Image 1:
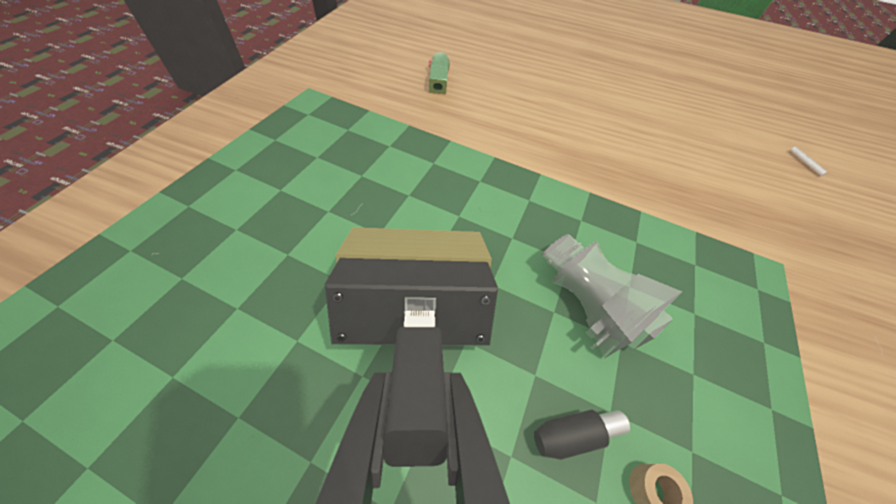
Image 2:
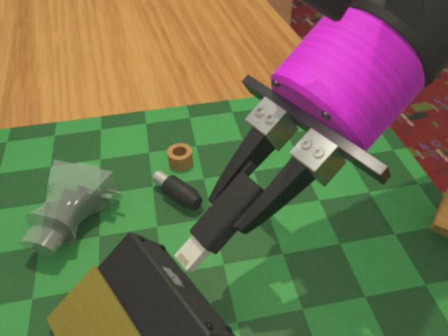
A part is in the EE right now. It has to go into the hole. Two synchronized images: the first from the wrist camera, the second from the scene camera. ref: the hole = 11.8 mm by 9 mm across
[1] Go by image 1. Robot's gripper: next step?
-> It's lined up and straight, so push it straight in.
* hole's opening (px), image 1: (420, 305)
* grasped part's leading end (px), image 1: (419, 317)
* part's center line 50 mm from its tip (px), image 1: (416, 424)
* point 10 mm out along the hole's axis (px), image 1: (419, 319)
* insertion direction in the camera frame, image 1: [-0.06, -0.41, 0.91]
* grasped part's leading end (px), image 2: (183, 264)
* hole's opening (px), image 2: (172, 276)
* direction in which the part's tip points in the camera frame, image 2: [-0.66, 0.75, 0.01]
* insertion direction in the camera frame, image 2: [-0.66, 0.75, 0.01]
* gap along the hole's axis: 0.9 cm
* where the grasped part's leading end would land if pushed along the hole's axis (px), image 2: (172, 276)
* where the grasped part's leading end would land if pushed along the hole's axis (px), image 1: (420, 305)
